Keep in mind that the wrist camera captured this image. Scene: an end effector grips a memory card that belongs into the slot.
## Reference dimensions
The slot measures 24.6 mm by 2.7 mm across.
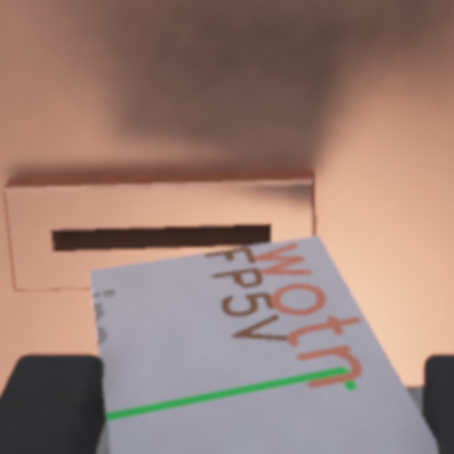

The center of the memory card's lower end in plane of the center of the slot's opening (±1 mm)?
No
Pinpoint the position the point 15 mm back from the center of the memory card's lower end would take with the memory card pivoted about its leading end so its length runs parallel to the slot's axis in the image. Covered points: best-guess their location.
(192, 349)
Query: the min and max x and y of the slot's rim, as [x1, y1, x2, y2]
[50, 223, 271, 251]
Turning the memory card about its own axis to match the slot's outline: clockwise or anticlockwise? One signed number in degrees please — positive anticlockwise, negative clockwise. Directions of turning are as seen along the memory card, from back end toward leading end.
2
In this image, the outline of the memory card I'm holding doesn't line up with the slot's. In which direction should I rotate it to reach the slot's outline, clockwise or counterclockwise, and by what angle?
Counterclockwise, 2°.
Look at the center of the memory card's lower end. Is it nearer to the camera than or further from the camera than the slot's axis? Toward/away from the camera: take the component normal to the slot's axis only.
Nearer
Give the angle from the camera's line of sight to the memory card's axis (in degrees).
35°
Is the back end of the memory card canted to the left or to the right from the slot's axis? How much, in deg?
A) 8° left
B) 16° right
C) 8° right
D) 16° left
B
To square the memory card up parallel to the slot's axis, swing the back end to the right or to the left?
Left
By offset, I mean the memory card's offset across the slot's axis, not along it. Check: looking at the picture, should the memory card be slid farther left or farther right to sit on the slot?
Farther left
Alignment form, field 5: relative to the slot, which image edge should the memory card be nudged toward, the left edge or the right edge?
Left edge
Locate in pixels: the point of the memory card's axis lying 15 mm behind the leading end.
(240, 353)
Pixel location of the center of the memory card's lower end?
(208, 260)
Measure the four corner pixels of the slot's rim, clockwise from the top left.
(50, 229), (271, 223), (271, 245), (52, 251)
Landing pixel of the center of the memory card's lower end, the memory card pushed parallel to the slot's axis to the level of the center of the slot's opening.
(214, 226)
